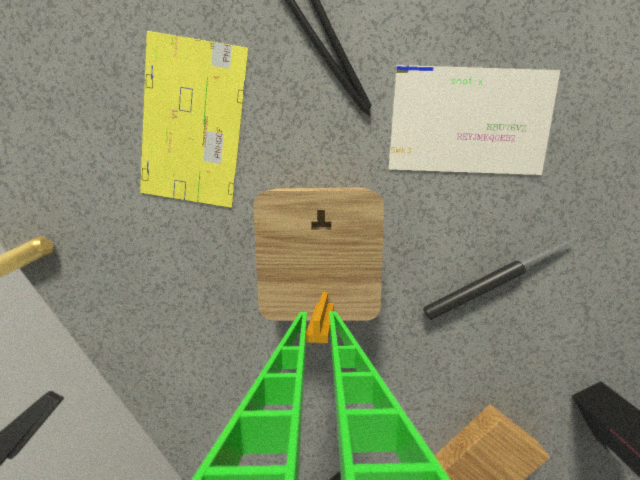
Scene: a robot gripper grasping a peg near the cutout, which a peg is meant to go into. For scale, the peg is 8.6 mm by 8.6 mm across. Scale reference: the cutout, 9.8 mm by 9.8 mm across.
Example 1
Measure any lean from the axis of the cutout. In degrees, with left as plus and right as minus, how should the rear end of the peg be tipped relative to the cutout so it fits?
-5°

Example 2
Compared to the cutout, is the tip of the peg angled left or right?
Right.

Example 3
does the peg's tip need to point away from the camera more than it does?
no

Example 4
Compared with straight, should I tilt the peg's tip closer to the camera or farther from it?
Closer to the camera.

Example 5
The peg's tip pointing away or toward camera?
away

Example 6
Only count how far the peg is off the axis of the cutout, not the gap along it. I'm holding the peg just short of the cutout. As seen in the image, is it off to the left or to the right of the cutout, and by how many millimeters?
To the right, 3.8 mm

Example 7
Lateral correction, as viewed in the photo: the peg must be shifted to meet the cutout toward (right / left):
Left

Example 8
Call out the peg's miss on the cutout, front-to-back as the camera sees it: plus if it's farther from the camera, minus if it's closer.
+39.9 mm

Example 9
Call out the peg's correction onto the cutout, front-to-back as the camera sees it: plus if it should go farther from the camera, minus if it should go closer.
-39.9 mm
